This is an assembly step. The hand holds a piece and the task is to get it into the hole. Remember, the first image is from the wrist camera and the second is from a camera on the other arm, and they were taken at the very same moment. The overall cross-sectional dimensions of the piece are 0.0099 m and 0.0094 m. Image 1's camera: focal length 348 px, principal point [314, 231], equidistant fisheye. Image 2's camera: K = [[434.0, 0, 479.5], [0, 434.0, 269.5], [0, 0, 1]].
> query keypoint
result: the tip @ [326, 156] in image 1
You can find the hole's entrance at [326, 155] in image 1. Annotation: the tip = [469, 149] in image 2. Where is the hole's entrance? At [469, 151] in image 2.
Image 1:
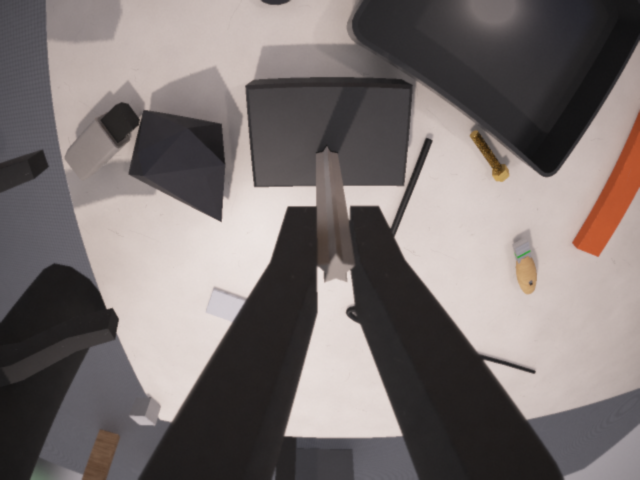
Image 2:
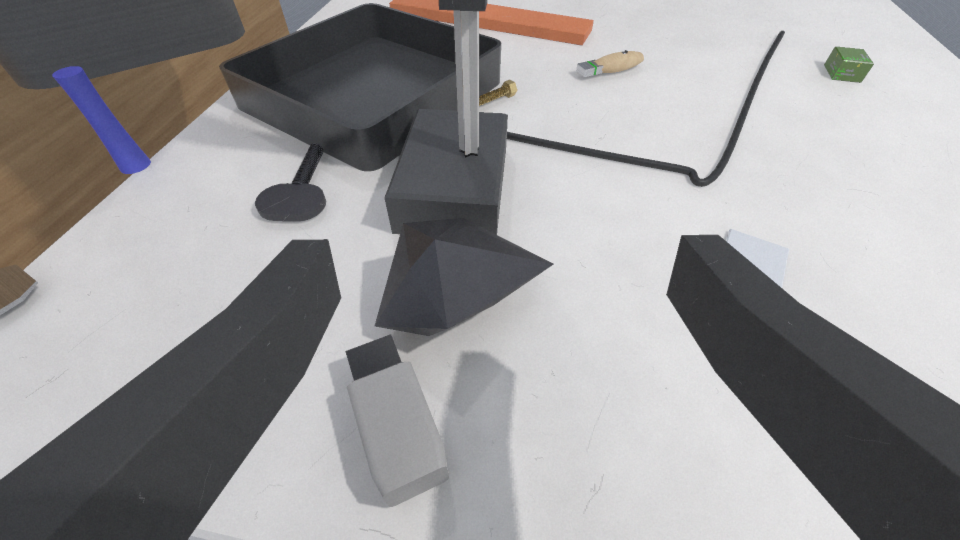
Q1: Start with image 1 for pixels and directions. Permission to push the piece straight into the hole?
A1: Yes. It's lined up and straight, so push it straight in.
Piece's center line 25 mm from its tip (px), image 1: [328, 177]
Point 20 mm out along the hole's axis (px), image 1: [328, 171]
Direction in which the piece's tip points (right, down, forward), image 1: [0.00, -0.52, 0.85]
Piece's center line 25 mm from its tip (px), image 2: [468, 101]
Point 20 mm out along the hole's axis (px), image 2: [469, 114]
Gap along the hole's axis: 1.0 mm
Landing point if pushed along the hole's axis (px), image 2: [469, 151]
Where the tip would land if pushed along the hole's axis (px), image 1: [326, 155]
